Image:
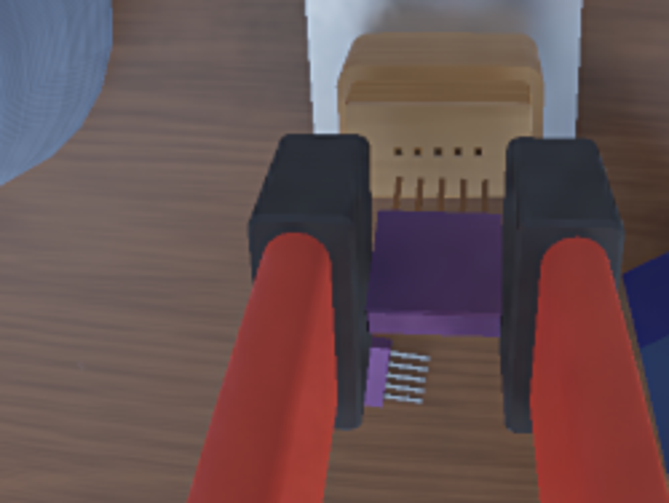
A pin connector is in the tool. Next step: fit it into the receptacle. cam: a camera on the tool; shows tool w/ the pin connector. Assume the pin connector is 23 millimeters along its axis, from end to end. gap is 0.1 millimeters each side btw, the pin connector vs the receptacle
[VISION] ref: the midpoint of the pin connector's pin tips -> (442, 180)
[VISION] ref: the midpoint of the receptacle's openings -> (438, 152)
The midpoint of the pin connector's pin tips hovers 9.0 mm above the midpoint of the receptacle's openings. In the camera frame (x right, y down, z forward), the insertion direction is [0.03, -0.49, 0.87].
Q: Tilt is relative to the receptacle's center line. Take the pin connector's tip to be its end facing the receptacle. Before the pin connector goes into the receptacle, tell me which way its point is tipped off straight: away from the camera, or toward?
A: Toward
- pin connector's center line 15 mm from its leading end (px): (436, 270)
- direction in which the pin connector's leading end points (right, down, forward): [0.04, -0.69, 0.73]
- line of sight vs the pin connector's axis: 40°
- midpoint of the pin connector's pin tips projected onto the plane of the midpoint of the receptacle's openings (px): (444, 149)
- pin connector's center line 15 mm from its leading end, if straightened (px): (437, 242)
